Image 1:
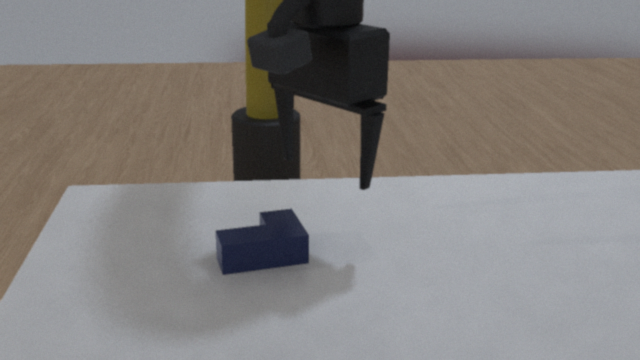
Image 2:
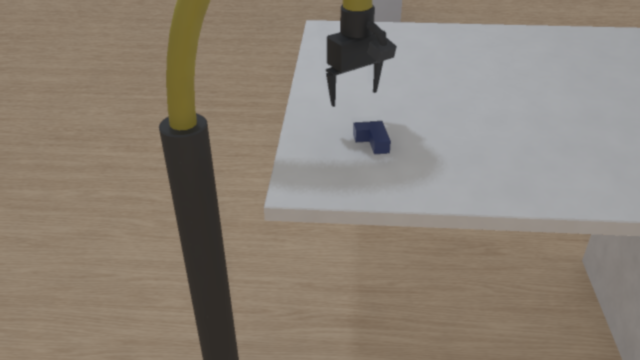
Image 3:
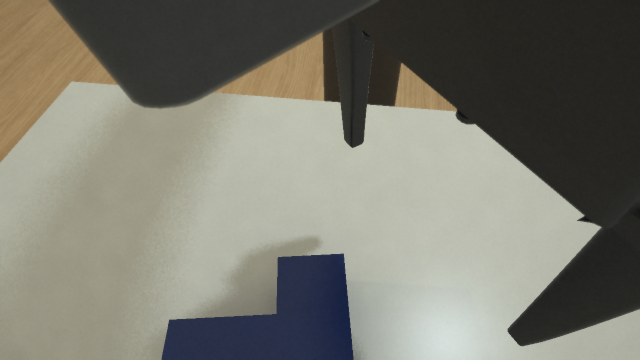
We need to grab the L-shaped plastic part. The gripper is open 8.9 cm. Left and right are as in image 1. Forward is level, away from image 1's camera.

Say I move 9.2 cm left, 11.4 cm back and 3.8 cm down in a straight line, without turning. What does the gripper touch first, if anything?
Nothing
